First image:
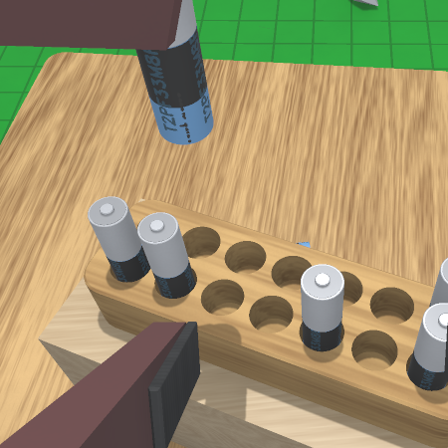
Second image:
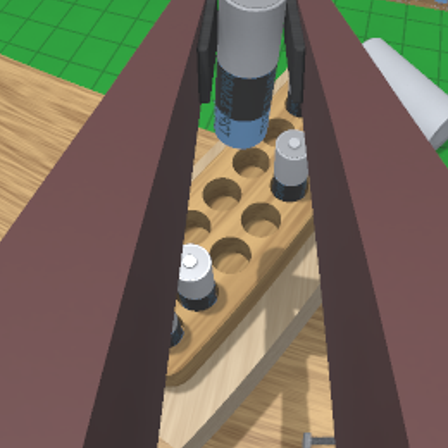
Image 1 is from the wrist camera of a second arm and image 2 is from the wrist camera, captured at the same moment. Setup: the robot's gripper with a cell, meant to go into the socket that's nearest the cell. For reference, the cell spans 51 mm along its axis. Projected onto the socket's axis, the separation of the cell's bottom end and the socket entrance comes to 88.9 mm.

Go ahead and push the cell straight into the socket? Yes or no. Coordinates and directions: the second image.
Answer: No. Tilt the cell's rear end 4° left, pivoting on its tip. Shift the cell 4.9 mm left and 0.9 mm towards the camera. Then slide it straight in.
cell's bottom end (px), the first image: (186, 125)
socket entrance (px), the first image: (222, 297)
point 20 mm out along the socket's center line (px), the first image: (215, 266)
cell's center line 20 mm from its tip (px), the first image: (171, 62)
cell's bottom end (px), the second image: (240, 127)
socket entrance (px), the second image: (230, 255)
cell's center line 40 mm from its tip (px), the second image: (250, 21)
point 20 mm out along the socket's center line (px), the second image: (228, 235)
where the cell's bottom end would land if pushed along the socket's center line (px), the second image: (242, 252)
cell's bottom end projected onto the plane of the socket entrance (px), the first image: (227, 306)
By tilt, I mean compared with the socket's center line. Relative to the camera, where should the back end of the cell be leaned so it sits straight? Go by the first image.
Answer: Away from the camera
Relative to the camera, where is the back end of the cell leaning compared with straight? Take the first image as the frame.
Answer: Toward the camera
